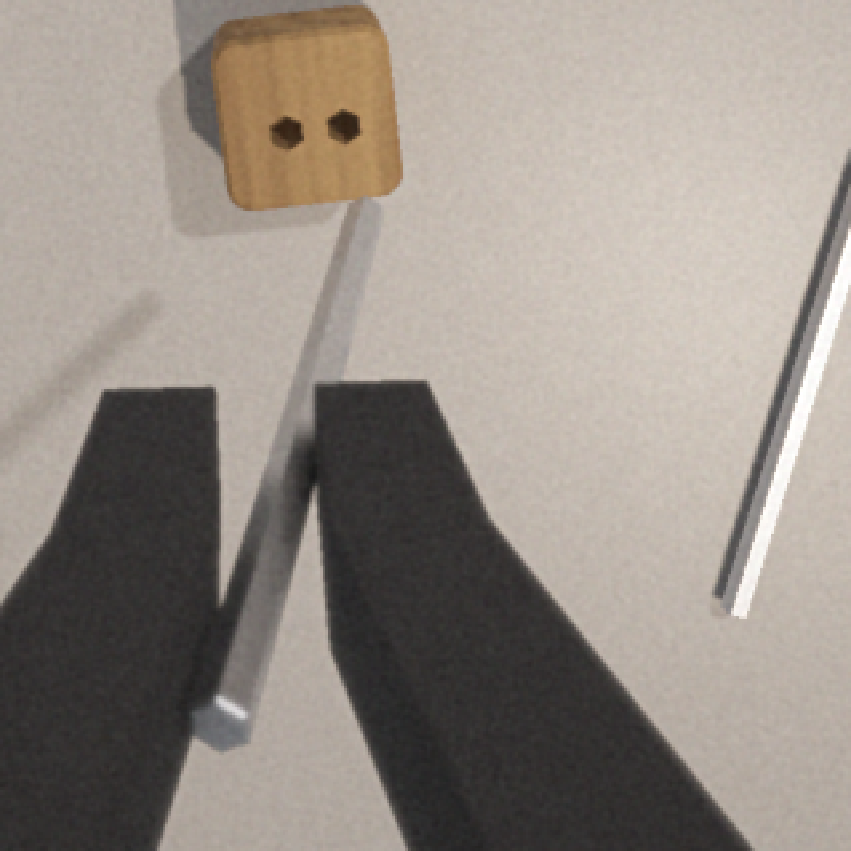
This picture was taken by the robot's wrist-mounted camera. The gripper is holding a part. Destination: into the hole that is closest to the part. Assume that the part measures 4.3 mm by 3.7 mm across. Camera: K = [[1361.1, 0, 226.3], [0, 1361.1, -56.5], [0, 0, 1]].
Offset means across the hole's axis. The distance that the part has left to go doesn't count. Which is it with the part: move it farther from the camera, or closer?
Move it closer to the camera, 0.9 mm.
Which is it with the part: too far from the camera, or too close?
Too far from the camera, 0.9 mm.
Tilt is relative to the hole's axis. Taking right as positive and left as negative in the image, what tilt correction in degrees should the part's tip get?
-13°
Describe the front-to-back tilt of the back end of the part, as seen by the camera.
Leaning away from the camera
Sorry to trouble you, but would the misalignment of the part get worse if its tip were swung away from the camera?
No
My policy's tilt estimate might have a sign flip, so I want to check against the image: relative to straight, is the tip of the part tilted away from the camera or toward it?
The tip is tilted toward the camera.
